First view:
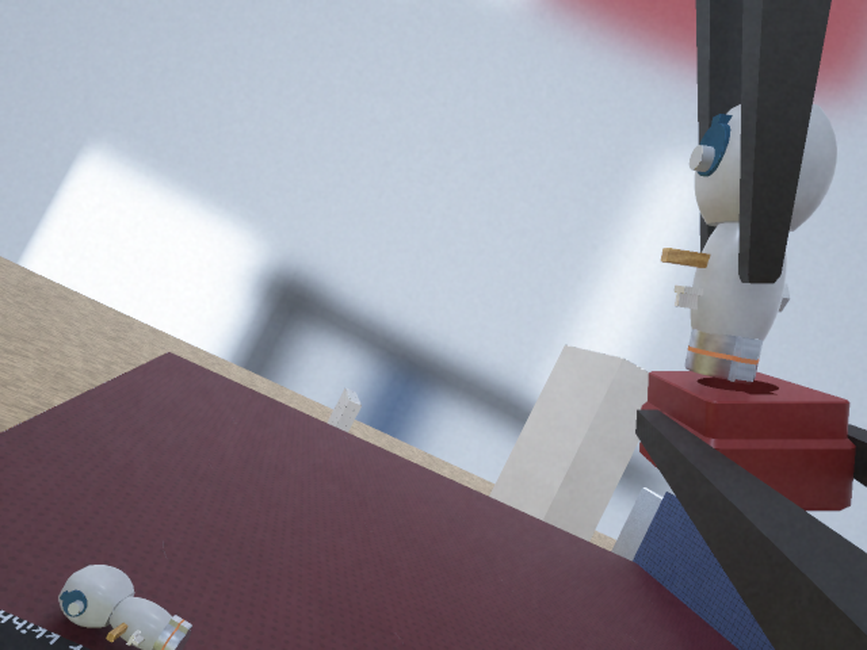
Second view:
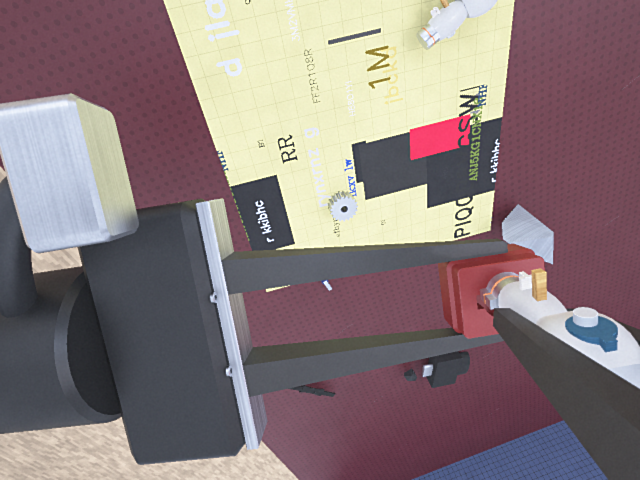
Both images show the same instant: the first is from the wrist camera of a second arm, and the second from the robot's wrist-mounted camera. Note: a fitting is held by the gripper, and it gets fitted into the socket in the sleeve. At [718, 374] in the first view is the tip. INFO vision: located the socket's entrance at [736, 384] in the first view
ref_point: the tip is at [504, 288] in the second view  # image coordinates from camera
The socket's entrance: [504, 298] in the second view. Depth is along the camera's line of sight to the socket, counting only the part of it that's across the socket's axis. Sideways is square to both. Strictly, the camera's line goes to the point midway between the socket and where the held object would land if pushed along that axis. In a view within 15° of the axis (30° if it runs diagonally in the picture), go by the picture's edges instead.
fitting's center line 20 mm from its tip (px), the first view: [735, 292]
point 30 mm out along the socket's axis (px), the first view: [743, 259]
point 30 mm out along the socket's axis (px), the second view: [545, 325]
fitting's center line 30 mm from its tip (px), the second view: [546, 326]
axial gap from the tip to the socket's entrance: 2.4 mm
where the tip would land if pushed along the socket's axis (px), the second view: [501, 287]
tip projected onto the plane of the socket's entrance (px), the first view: [717, 384]
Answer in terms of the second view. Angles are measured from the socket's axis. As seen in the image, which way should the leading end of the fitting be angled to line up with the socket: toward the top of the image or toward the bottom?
bottom
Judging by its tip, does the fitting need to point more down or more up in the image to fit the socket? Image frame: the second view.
down
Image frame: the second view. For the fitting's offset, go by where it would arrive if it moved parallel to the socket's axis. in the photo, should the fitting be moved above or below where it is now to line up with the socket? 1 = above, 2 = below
2
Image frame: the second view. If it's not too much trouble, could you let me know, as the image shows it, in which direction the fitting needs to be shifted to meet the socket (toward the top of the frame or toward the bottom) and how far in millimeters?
Toward the bottom of the frame, 4.8 mm
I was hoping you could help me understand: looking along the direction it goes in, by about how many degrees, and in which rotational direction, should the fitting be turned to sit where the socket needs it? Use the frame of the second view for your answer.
2° clockwise
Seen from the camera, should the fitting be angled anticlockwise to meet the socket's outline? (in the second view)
No
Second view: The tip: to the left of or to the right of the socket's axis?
left
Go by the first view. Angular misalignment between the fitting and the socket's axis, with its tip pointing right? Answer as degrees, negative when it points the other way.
-8
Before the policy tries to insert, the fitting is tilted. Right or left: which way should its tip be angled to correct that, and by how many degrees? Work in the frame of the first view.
Right, 8 degrees
